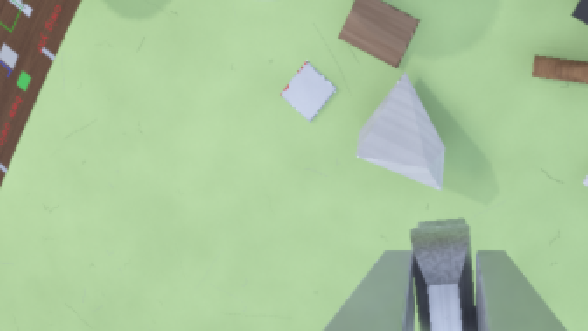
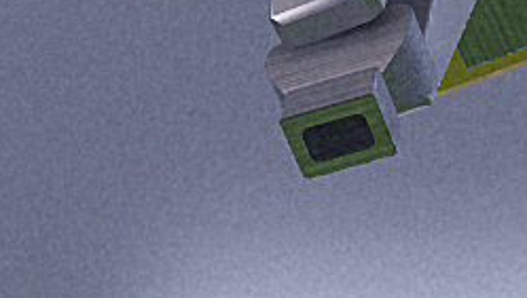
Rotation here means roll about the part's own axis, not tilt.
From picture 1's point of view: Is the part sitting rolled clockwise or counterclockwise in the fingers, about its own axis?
Counterclockwise
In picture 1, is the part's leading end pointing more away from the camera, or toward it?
Away
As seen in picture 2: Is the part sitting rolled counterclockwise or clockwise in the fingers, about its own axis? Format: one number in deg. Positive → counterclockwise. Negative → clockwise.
-4.6
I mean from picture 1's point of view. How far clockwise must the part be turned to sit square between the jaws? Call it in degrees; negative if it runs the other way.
4.6
